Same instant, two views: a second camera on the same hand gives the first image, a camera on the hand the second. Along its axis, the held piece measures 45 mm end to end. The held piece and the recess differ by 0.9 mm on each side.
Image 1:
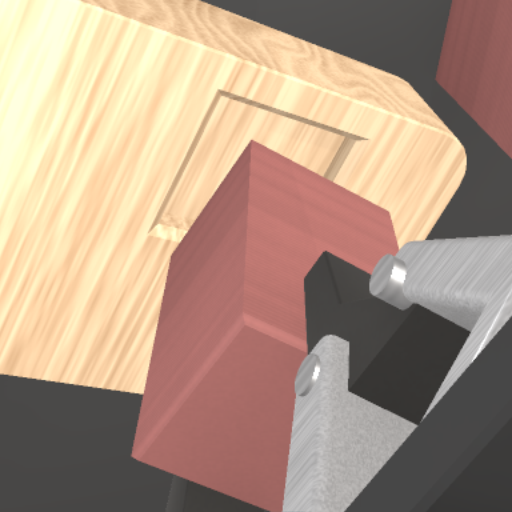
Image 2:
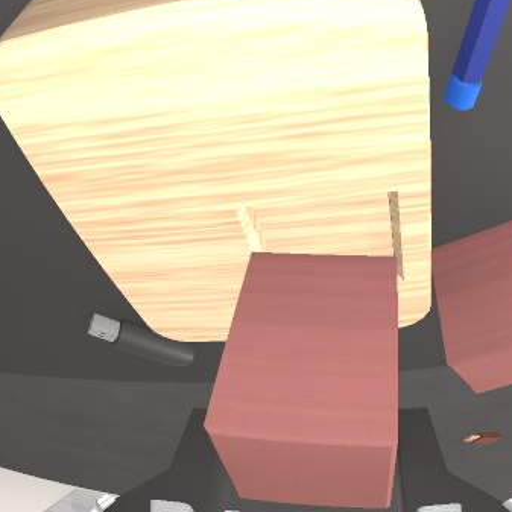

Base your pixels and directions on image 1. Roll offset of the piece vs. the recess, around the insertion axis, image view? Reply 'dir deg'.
cw 5
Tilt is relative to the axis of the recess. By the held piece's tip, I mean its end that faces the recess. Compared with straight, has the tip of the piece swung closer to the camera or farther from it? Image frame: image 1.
farther
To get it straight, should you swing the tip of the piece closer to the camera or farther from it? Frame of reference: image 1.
closer
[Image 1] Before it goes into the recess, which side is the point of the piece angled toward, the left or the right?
It's angled toward the right.
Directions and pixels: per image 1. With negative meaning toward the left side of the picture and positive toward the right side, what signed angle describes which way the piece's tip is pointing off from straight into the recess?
+12°
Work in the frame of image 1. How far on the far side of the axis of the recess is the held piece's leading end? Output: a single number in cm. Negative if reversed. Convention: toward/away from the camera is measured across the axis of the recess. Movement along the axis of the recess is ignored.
+0.09
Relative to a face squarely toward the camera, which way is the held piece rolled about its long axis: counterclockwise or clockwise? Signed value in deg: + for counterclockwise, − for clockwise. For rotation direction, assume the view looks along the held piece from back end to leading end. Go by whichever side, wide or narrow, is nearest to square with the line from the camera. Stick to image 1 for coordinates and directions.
-33
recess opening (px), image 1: (260,186)
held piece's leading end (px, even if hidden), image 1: (278,230)
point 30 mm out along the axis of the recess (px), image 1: (294,283)
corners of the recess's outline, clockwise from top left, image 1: (222,100), (359,145), (292,261), (159,229)
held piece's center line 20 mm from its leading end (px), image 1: (280,304)
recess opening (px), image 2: (326,248)
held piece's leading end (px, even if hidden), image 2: (327,300)
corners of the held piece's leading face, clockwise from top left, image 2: (256,252), (392,256), (388,340), (272,335)
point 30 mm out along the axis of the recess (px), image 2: (329,358)
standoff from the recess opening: 1.43 cm
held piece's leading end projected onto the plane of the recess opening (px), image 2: (326,251)
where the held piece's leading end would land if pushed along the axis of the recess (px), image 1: (263,189)
